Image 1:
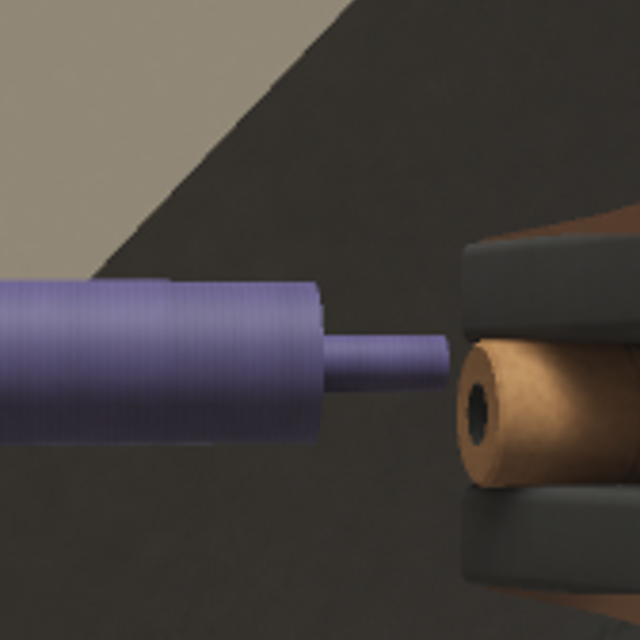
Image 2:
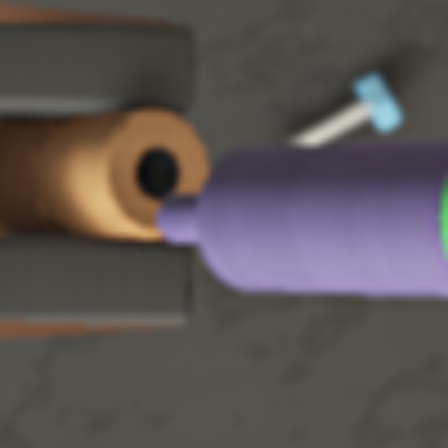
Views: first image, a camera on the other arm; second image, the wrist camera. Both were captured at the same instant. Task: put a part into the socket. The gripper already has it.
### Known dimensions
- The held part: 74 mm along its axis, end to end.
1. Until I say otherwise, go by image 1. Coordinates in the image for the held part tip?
(443, 363)

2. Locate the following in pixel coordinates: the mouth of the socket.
(477, 413)

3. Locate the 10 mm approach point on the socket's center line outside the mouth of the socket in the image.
(347, 413)

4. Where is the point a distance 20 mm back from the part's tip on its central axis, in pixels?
(174, 362)

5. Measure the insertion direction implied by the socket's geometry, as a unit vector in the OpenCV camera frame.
[0.97, 0.00, 0.26]

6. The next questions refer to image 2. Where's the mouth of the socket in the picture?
(157, 173)

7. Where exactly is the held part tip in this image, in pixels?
(175, 216)

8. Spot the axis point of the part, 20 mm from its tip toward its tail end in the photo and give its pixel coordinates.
(339, 216)

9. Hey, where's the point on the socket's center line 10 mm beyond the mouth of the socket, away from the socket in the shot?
(226, 171)

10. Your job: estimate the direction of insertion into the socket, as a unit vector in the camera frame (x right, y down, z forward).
[-0.70, 0.01, 0.71]

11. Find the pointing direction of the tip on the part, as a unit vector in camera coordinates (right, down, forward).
[-0.77, 0.01, 0.64]

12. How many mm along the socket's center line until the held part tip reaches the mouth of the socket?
2.6 mm

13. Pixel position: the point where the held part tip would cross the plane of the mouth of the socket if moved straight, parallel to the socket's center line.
(158, 216)

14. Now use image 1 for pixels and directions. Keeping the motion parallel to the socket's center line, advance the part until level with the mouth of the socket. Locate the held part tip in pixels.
(476, 363)

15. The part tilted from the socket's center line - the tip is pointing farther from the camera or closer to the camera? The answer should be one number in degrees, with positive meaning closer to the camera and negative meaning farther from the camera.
6

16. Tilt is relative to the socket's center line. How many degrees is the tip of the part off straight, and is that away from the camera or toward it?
6°, toward the camera

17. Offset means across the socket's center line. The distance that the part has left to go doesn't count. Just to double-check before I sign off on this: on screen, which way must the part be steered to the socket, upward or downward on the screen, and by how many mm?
Downward, 3.8 mm

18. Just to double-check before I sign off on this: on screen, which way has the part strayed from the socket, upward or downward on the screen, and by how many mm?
Upward, 3.8 mm

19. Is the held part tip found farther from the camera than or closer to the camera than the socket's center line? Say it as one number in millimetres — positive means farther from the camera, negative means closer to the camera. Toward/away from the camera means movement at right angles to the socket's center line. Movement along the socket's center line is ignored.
0.2

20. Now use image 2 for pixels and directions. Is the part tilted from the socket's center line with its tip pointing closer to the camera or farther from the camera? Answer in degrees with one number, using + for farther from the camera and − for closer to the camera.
-6

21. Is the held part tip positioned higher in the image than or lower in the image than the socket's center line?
Lower

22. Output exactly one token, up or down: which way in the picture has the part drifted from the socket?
down
